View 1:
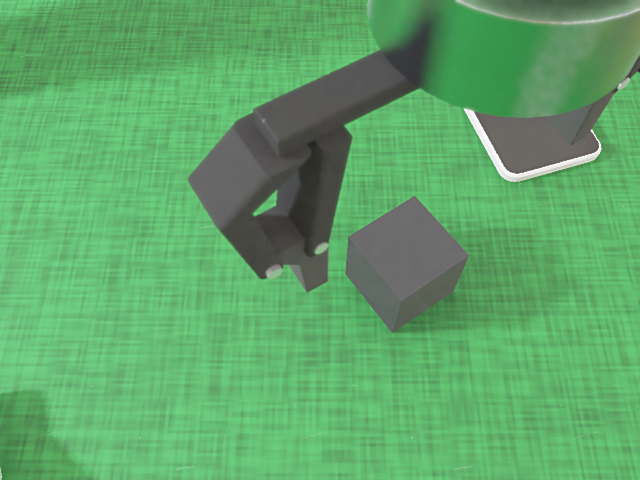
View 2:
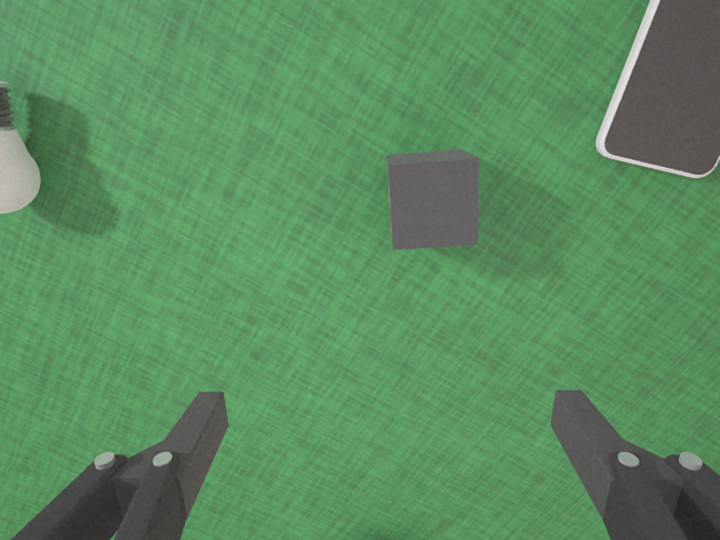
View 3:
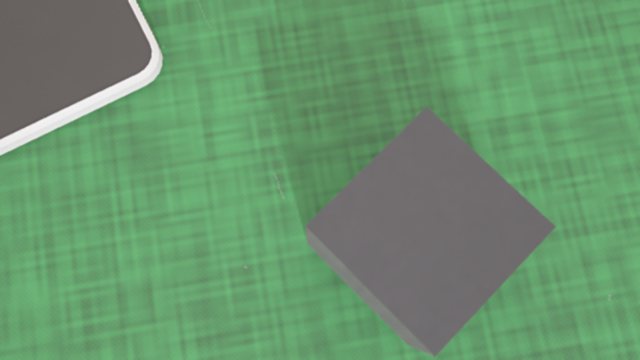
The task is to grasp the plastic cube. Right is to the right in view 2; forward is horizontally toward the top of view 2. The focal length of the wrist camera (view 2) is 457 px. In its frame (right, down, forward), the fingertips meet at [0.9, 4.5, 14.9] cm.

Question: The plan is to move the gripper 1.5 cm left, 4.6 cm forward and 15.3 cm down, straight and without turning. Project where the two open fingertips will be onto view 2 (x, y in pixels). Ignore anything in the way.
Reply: [269, 185] and [444, 182]

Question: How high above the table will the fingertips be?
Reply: 2.4 cm

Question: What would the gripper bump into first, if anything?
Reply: The plastic cube

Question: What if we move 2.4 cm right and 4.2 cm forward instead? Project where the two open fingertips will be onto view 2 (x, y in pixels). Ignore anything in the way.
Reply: [290, 291] and [657, 287]

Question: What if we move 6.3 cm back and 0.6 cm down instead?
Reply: [247, 534] and [522, 536]
